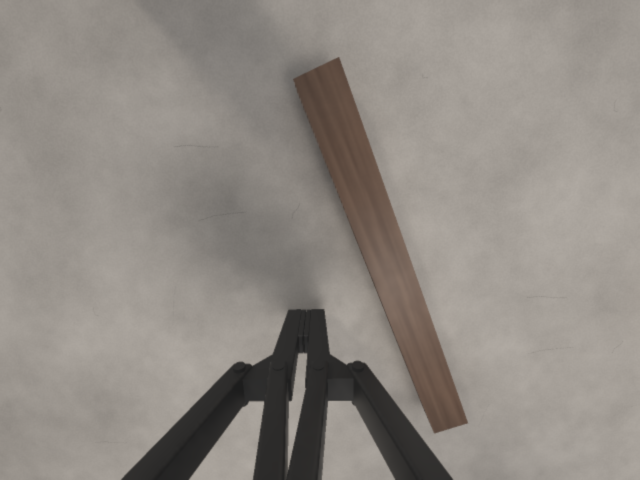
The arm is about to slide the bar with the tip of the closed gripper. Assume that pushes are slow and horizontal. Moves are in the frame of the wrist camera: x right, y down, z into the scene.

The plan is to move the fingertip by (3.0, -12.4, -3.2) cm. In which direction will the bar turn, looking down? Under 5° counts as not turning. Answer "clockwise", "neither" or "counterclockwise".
clockwise

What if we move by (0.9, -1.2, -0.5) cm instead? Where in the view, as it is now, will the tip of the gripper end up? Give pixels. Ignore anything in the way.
(322, 297)

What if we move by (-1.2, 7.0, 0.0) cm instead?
(285, 440)

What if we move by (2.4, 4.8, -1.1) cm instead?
(350, 414)
